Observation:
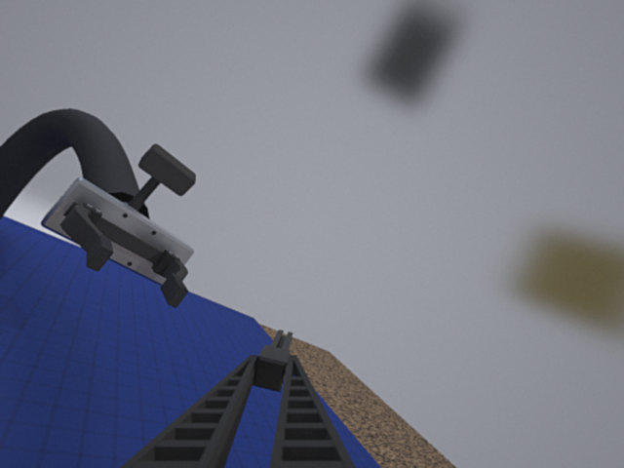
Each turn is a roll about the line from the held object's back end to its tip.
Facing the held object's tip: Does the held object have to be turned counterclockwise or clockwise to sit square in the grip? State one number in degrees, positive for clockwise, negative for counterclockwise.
12
